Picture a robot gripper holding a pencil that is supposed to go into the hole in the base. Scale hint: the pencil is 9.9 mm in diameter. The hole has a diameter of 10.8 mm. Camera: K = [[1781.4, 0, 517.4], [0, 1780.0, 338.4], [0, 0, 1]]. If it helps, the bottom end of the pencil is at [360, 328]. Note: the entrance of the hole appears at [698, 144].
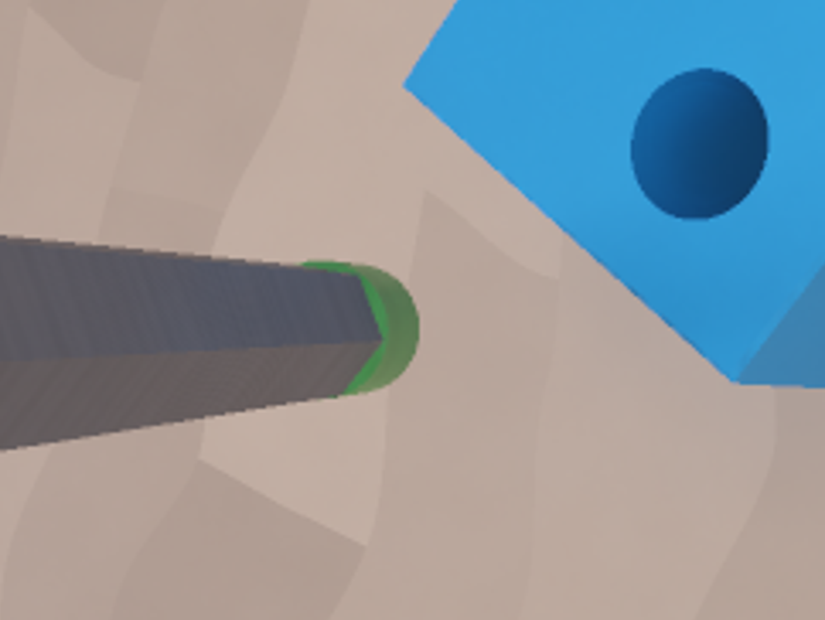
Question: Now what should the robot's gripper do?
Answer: Tilt the pencil's tail end 22° away from the camera, pivoting on its leading end. Move the pencil 17.7 mm up in the image and 24.4 mm toward the camera. Then slide it straight in.
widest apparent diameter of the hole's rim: 154 px
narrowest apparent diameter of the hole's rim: 135 px
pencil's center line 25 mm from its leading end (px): [259, 331]
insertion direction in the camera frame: [0.52, 0.04, 0.85]
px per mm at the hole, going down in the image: 14.2
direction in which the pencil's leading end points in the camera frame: [0.17, -0.01, 0.99]
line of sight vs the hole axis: 27°
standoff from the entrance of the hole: 2.7 mm
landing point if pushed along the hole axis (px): [380, 330]
